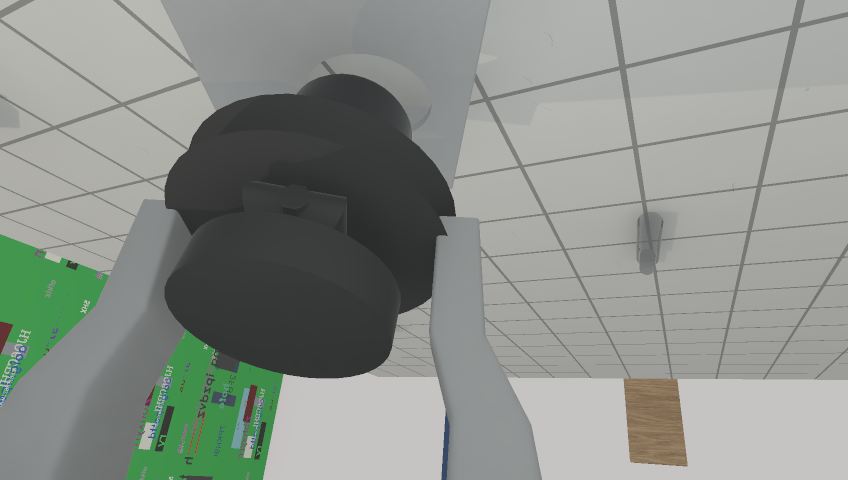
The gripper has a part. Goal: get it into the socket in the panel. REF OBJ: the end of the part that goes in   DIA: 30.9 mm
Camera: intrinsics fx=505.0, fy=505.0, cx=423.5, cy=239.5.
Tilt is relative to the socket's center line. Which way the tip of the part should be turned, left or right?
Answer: It should be turned to the left.
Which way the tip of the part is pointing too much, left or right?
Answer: It points too much to the right.
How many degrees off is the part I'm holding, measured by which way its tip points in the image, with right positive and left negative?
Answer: 6°
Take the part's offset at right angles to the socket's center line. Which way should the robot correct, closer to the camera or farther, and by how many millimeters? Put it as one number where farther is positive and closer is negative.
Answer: +1 mm
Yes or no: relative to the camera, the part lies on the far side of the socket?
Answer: No
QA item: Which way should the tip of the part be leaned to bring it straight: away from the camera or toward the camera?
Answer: The tip should be leaned 14° toward the camera.
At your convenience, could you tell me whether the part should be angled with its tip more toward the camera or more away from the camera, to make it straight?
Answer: Toward
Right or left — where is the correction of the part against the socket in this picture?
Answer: Right
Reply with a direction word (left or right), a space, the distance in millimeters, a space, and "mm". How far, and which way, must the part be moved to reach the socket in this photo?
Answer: right 3 mm
